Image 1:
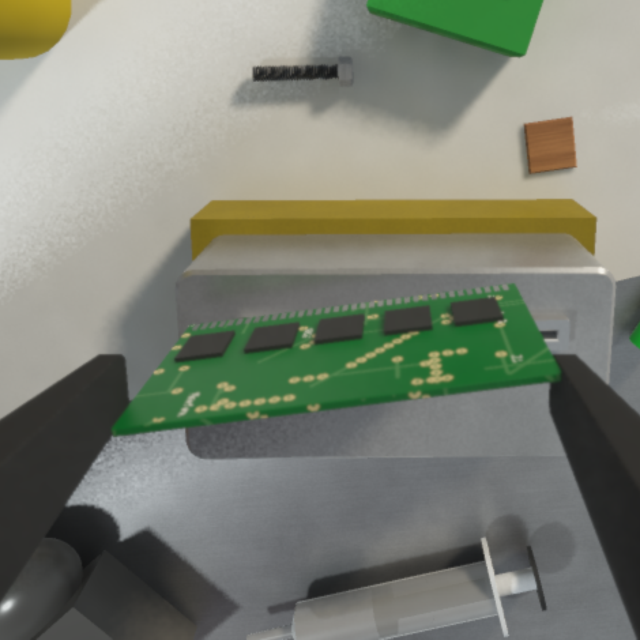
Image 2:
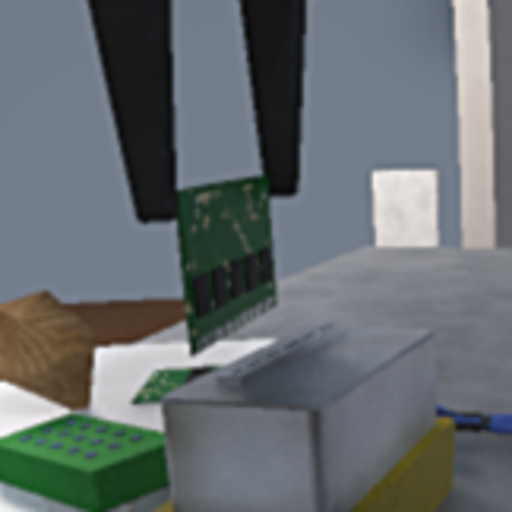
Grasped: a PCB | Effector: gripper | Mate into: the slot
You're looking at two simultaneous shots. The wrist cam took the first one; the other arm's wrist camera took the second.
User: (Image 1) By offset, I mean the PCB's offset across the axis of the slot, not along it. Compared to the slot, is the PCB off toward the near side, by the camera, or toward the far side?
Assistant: Toward the near side, 10 mm.
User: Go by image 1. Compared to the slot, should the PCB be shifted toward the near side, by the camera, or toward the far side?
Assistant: Toward the far side, 10 mm.
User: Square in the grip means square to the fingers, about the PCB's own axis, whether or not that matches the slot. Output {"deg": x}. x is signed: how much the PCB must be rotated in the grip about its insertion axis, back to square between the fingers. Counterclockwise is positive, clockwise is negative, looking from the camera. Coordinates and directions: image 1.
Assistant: {"deg": -7.8}
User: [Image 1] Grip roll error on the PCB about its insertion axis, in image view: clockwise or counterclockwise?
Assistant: counterclockwise
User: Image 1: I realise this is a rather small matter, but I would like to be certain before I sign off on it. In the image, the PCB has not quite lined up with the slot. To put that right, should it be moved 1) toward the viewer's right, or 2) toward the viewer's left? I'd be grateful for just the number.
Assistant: 1
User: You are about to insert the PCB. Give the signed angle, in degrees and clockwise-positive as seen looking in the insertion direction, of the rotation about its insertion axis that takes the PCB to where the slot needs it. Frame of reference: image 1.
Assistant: +7.8°
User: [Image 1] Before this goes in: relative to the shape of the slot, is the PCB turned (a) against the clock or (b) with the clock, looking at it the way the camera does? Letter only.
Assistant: a
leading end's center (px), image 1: (351, 307)
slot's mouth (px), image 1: (403, 336)
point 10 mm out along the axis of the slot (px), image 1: (404, 353)
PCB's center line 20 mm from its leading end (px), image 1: (345, 341)
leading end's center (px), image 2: (238, 327)
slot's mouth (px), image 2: (287, 346)
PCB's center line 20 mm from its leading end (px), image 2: (233, 265)
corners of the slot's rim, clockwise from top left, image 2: (230, 372), (327, 324), (333, 325), (237, 372)
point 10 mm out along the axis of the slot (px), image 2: (285, 315)
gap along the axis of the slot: 8 mm
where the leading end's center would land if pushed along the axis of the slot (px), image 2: (240, 353)
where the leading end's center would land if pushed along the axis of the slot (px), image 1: (353, 295)
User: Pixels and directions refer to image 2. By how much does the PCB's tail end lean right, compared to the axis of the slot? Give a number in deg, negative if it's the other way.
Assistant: -0.6
